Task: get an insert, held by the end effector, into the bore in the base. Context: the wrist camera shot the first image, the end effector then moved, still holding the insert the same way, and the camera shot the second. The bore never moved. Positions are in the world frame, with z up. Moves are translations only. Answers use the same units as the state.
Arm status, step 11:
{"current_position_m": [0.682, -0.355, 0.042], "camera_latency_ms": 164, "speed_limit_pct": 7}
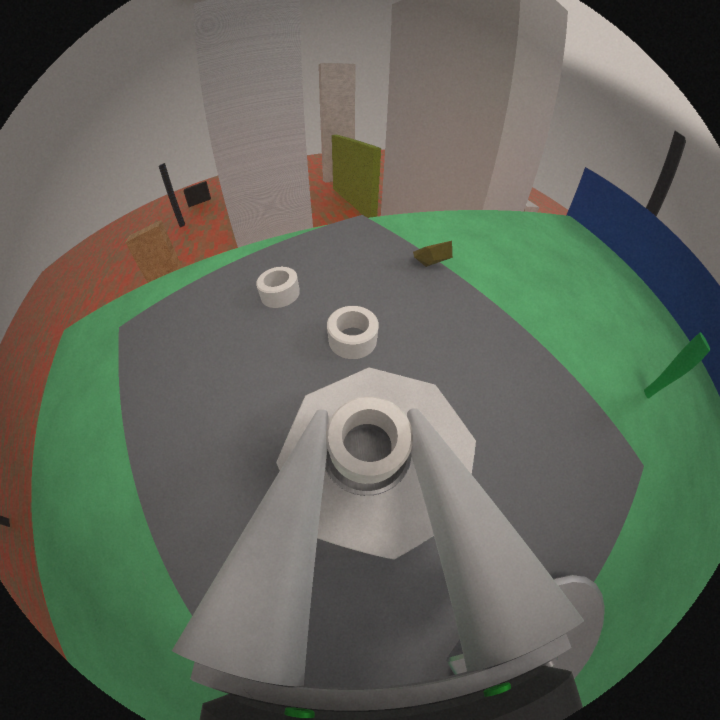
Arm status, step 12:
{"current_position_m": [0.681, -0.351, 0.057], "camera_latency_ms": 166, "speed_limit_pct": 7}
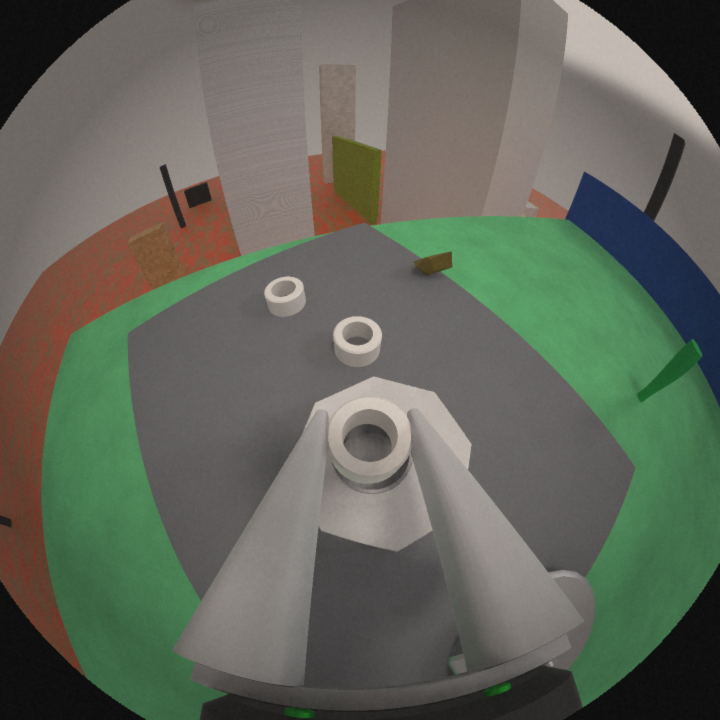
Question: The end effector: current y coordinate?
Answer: -0.351
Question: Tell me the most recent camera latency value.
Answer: 166 ms
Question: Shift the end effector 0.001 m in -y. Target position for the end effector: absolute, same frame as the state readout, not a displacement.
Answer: [0.681, -0.352, 0.057]
